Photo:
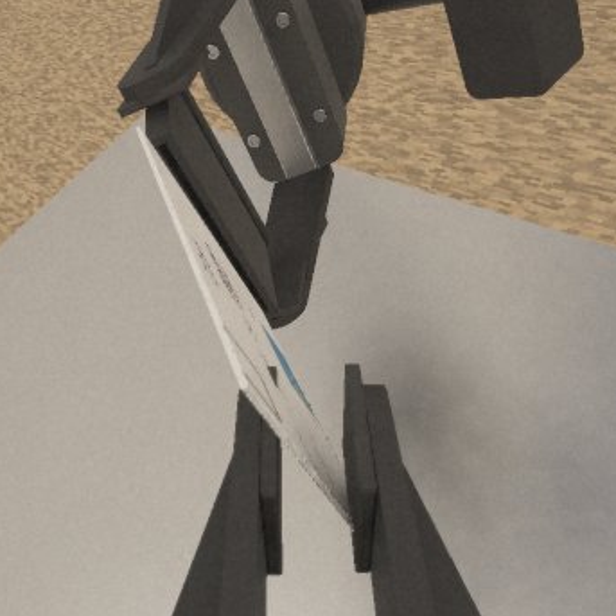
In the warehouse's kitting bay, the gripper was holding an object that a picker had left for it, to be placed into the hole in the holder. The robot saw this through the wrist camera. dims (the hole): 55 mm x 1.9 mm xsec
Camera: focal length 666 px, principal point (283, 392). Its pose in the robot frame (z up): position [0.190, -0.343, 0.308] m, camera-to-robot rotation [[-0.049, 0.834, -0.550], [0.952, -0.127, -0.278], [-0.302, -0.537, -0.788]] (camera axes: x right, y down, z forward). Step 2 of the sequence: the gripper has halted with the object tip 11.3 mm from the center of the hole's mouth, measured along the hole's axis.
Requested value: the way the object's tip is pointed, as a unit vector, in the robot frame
[-0.90, -0.41, -0.16]
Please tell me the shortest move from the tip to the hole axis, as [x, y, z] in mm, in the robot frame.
[1.3, 0.2, -10.5]
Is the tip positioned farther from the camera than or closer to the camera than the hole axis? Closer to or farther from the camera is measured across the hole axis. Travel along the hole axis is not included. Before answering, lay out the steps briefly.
Tip at (205, 229), hole at (220, 239)
Gap along the axis ≈ 11.3 mm
Pushed straight in, it lands at (203, 203)
Its miss has a component of 36.5 px closer to the camera
Scale that way ≈ 3.6 px/mm
Offset = 36.5 / 3.6 = 10.1 mm
Answer: Closer
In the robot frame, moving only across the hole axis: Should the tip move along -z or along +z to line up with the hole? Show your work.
Move right ≈ 3.1 mm, along [-0.18, 0.94, -0.30]
Move farther from the camera ≈ 10.1 mm, along [0.19, -0.27, -0.94]
z: 3.1 × -0.3 + 10.1 × -0.94 = -10.4 mm
Answer: -z
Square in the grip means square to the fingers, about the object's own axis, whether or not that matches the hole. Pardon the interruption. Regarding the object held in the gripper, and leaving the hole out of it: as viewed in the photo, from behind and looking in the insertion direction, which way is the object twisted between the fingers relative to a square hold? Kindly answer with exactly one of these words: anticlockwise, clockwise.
anticlockwise
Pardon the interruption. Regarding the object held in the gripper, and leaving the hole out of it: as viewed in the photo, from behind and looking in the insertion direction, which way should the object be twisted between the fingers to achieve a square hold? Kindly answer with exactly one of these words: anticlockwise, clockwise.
clockwise
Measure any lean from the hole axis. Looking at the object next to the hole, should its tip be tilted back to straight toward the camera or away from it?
Its tip should be tilted back toward the camera.
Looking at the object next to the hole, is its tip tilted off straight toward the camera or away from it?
Its tip is tilted off away from the camera.
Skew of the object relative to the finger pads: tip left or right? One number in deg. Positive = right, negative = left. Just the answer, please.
-17
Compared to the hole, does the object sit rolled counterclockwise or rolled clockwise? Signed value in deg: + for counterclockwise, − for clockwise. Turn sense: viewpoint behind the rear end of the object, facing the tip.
1
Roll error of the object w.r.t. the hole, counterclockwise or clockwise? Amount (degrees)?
Counterclockwise, 1°
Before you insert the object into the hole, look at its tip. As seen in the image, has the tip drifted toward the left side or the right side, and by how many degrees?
The left side, 10 degrees
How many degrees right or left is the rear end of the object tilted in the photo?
10° right.
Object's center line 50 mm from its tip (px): (265, 354)
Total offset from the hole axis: 10.6 mm
